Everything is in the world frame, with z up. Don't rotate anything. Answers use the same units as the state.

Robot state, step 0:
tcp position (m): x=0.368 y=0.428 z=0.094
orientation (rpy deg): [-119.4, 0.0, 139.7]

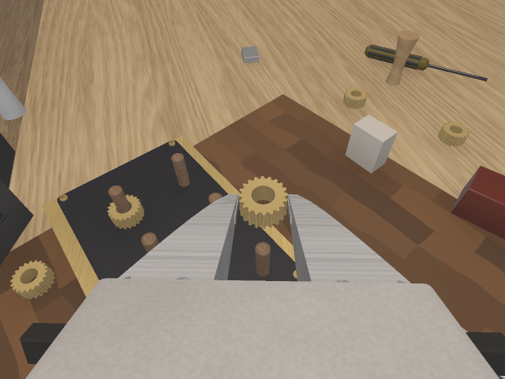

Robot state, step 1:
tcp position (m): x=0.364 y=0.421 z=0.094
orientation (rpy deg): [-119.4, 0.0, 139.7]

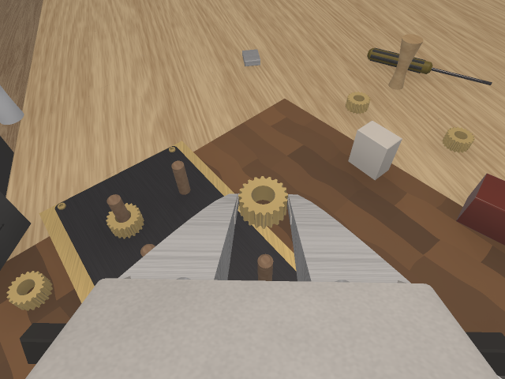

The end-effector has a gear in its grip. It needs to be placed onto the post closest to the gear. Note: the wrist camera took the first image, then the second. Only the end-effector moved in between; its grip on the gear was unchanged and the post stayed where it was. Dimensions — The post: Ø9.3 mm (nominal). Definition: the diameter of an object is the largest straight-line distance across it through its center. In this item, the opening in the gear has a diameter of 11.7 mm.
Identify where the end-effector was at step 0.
x=0.368 y=0.428 z=0.094
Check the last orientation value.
[-119.4, 0.0, 139.7]
